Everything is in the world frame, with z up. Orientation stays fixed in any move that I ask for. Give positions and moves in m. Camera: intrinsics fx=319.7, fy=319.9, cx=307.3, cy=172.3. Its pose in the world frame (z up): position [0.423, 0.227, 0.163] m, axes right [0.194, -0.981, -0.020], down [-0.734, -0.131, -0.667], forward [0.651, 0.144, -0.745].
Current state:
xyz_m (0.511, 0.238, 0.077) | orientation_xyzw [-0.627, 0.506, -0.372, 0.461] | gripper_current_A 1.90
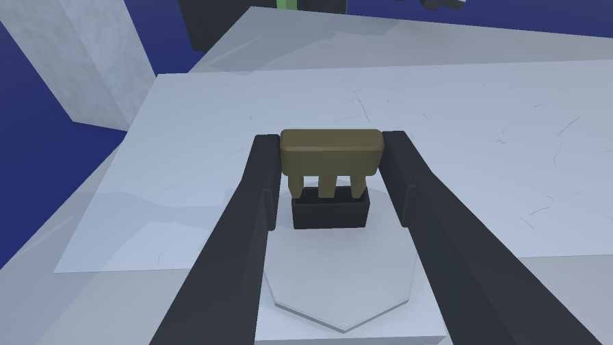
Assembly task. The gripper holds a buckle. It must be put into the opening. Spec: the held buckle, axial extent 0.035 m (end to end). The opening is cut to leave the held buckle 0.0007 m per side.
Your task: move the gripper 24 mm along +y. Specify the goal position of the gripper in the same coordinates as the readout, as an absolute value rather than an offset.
(0.511, 0.262, 0.077)

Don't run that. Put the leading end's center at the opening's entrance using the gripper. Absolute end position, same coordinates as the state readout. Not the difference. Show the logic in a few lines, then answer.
Now at (0.511, 0.238, 0.077)
Move by (0.007, -0.001, -0.012)
x: 0.511 + 0.007 = 0.518
y: 0.238 - 0.001 = 0.237
z: 0.077 - 0.012 = 0.065
Answer: (0.518, 0.237, 0.065)
